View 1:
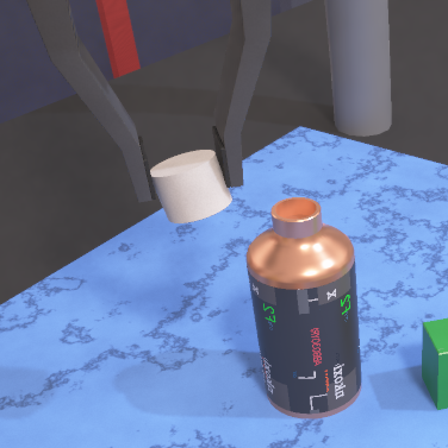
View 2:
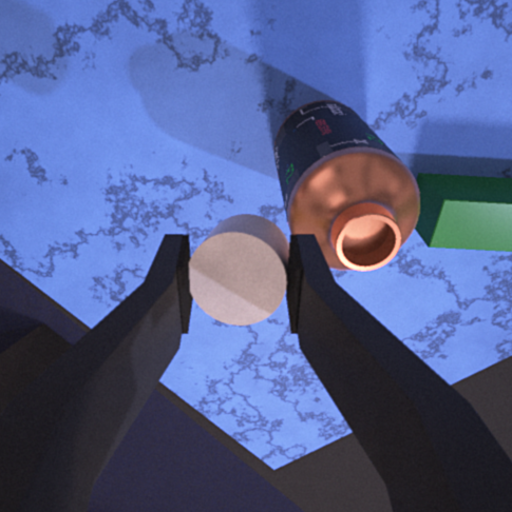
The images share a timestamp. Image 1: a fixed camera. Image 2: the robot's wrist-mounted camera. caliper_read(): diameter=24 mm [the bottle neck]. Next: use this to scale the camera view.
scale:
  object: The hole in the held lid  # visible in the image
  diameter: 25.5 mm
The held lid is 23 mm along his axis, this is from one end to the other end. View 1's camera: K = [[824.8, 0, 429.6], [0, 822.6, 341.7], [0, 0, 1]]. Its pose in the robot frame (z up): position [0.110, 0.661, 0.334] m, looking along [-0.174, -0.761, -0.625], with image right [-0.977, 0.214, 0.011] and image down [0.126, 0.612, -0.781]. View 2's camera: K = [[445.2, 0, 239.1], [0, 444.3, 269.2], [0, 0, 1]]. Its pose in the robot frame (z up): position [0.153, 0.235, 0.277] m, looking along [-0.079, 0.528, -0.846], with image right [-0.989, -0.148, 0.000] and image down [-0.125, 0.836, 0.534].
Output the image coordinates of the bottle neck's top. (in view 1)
[295, 208]

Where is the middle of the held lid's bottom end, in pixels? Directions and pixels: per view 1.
[200, 209]

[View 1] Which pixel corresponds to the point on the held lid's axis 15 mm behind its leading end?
[188, 178]

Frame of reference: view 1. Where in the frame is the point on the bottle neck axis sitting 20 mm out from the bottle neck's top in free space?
[292, 170]

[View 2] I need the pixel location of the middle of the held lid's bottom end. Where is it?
[247, 256]

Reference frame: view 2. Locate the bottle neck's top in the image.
[368, 243]

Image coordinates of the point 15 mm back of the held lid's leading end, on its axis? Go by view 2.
[240, 271]

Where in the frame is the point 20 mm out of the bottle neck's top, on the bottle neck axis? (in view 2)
[383, 273]

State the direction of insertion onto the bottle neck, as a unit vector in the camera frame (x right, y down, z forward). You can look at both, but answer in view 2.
[0.00, -0.53, 0.85]

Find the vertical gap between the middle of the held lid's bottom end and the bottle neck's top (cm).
0.84

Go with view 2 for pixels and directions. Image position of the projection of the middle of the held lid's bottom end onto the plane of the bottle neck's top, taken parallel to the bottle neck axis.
[247, 244]

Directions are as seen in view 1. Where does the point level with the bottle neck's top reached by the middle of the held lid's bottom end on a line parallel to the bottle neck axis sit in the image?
[203, 224]

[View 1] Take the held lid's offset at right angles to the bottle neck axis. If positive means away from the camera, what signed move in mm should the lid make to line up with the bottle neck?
+5.8 mm

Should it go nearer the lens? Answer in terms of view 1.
No

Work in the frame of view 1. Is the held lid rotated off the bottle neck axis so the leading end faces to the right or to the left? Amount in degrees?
11° right

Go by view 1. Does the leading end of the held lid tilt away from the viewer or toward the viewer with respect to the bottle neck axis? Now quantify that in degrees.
10° toward

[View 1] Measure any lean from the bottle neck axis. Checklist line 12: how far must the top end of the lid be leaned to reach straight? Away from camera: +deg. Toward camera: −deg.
-10°
